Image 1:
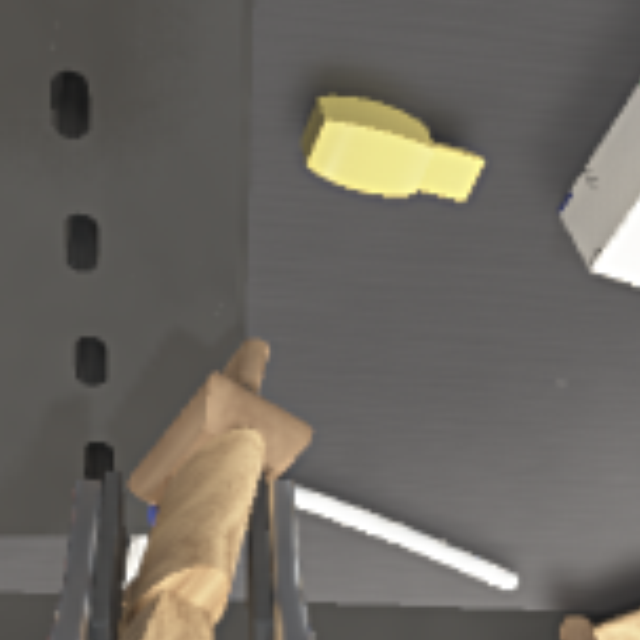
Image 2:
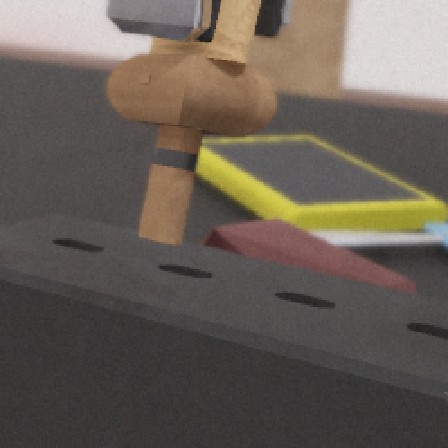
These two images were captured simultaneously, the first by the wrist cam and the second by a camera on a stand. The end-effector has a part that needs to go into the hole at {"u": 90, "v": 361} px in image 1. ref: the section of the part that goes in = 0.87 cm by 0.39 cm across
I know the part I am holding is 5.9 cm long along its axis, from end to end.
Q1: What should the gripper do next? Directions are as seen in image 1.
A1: Swing the part's tail end 12 deg right, pivoting on its tip. Turn it 29 deg counterclockwise, as seen from its tail end. Shift the part 23 mm left and 10 mm away from the camera. Then guide it straight in.
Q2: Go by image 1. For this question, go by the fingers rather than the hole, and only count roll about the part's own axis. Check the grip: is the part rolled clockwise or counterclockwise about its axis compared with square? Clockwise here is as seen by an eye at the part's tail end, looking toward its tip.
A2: clockwise
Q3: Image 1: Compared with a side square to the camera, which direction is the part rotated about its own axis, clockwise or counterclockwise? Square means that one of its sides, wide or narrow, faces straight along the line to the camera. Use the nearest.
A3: clockwise
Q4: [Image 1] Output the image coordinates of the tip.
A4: (247, 358)
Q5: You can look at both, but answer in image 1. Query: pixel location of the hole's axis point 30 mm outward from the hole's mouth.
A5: (73, 502)
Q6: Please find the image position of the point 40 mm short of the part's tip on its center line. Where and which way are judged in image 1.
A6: (184, 568)
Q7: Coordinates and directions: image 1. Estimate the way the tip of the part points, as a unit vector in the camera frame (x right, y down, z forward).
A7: [0.21, -0.62, 0.75]
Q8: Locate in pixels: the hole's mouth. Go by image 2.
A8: (185, 271)
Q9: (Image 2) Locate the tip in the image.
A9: (158, 240)
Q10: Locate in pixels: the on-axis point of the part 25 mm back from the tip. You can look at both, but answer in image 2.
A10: (194, 66)
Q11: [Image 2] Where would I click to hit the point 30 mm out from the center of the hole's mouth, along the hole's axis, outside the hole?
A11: (205, 84)
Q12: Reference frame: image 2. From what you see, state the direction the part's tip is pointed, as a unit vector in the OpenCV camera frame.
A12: [-0.19, 0.97, 0.13]
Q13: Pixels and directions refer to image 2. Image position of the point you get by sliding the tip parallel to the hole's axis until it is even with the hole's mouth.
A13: (152, 309)
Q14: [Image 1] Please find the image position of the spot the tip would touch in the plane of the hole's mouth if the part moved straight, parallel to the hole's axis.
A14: (246, 315)
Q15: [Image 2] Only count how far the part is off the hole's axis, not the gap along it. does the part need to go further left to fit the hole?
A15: no
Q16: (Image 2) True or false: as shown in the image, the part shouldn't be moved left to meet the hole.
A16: True
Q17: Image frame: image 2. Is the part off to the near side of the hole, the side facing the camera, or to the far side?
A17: near
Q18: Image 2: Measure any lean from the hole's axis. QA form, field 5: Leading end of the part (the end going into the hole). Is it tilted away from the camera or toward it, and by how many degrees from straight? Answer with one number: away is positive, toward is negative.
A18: -11°
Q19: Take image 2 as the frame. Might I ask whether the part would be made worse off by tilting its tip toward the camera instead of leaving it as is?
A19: Yes
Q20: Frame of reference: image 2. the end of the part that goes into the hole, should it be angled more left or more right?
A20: right
